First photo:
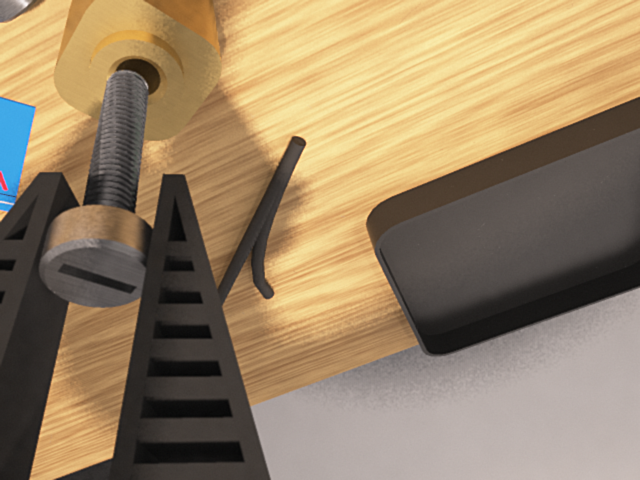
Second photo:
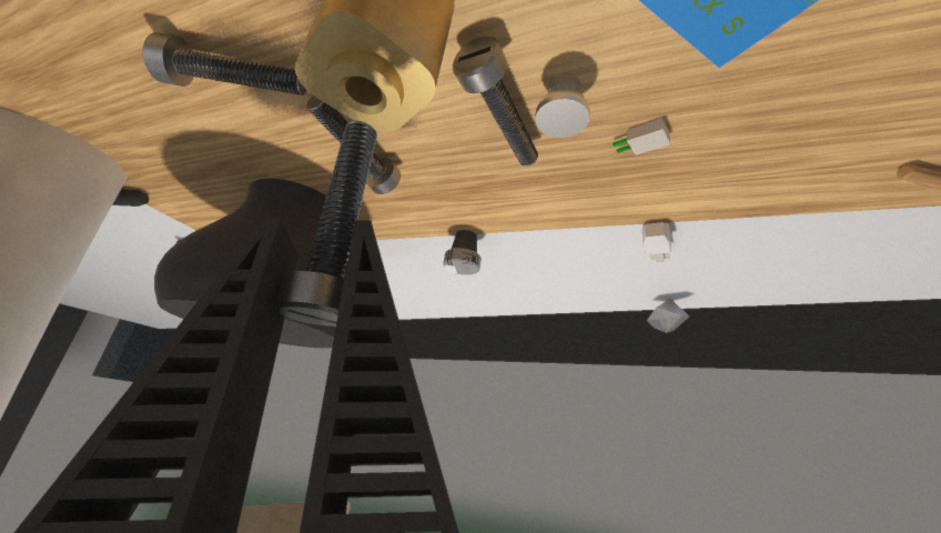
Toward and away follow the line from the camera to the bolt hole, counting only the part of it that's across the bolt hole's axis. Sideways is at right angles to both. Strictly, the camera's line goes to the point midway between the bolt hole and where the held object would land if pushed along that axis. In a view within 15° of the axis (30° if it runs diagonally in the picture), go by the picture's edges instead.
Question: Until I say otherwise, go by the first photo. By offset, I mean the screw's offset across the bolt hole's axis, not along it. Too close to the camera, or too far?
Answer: Too close.
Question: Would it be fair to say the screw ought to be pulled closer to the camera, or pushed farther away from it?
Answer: pushed
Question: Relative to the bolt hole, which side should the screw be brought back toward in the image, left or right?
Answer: Right
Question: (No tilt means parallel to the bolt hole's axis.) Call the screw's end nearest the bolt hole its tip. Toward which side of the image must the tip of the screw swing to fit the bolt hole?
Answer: Left
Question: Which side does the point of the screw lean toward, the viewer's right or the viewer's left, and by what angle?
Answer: The viewer's right, 2°
